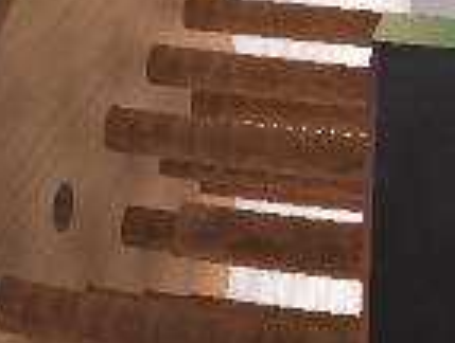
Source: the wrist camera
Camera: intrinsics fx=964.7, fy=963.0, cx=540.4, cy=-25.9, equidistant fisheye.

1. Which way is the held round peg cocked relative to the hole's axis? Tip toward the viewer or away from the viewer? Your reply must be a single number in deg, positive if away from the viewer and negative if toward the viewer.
0
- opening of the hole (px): x=63, y=207
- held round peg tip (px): x=181, y=226
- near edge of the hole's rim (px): x=52, y=205
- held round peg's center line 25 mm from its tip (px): x=339, y=246
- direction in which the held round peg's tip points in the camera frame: [-1.00, -0.09, -0.04]
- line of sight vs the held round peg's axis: 73°
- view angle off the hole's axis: 66°
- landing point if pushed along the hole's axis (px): x=63, y=207
